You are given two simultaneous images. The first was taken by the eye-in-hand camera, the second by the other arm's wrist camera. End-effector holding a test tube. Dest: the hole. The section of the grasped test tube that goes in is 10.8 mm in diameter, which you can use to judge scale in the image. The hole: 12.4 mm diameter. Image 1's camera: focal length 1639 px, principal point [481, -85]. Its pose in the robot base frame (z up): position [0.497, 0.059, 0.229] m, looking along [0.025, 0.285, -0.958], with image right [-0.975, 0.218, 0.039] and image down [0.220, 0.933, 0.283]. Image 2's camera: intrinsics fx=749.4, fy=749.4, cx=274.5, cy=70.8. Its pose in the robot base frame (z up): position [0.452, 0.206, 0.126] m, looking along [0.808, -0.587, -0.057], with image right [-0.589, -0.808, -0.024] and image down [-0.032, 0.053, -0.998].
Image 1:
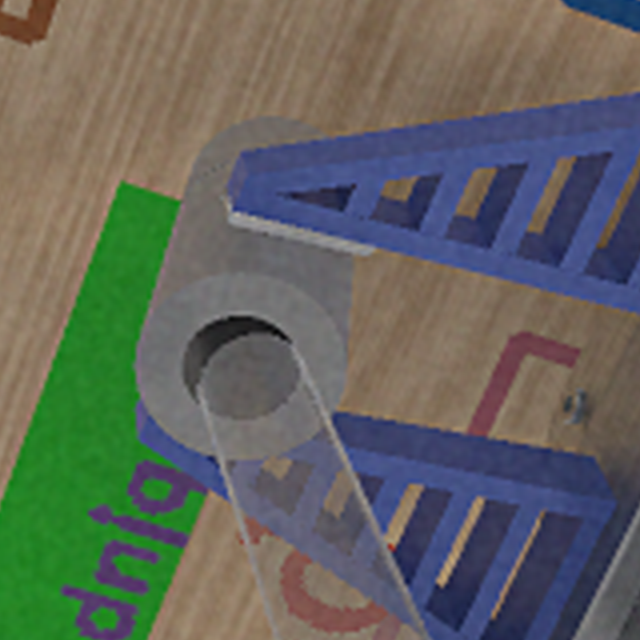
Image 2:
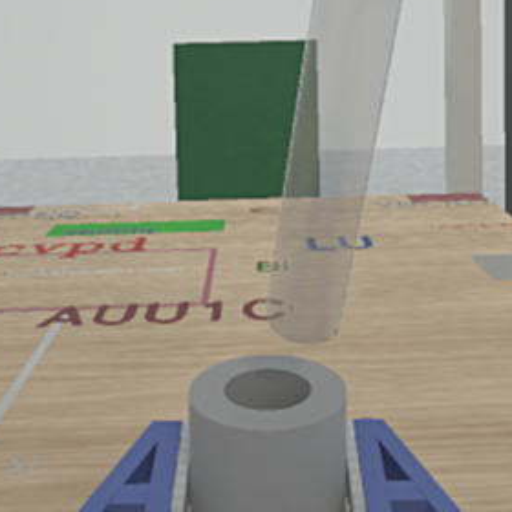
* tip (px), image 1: [251, 379]
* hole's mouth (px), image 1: [241, 368]
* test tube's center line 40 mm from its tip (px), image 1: [347, 629]
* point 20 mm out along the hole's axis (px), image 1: [220, 481]
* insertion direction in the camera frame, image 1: [-0.04, -0.26, 0.96]
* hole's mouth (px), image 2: [267, 388]
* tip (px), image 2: [302, 322]
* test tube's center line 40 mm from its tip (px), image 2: [348, 49]
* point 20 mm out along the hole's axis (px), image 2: [267, 248]
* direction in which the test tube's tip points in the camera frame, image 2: [-0.13, 0.95, 0.29]
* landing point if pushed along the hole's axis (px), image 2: [302, 388]
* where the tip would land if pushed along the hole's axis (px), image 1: [259, 330]

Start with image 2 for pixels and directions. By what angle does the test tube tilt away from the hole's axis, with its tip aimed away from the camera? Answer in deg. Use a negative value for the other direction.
14

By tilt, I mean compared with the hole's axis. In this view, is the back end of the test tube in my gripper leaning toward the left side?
No

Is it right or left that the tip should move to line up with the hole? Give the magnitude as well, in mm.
left, 5 mm

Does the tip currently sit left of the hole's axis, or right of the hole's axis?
right

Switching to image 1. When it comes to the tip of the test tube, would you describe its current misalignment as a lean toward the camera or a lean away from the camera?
Away
